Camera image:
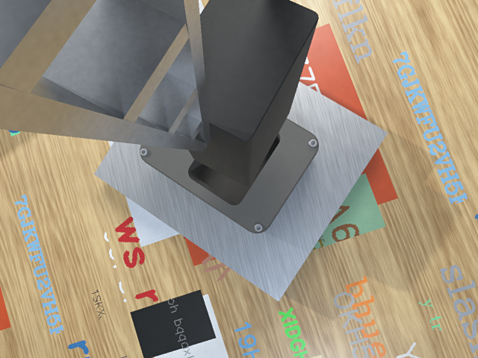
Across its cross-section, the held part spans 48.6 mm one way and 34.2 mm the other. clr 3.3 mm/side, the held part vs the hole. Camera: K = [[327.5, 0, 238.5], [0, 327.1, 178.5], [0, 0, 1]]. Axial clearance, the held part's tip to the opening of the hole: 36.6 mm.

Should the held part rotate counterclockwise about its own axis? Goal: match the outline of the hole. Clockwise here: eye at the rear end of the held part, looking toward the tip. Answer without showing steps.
no
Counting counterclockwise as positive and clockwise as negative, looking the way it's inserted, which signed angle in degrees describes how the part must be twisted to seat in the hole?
-5°
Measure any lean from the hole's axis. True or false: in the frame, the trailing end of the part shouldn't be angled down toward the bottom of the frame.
False
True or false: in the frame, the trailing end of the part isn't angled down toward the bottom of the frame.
True
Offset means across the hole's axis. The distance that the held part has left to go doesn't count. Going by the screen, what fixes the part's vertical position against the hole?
Bring it lower
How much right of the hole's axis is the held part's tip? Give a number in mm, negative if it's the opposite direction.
10
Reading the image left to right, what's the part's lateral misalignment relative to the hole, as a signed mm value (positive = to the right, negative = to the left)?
+10 mm
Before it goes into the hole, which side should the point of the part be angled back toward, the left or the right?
It should be angled back toward the right.
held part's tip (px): (241, 133)
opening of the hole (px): (233, 155)
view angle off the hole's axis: 11 degrees
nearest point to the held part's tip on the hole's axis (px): (223, 146)
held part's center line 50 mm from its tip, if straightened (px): (226, 107)
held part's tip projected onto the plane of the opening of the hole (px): (248, 144)
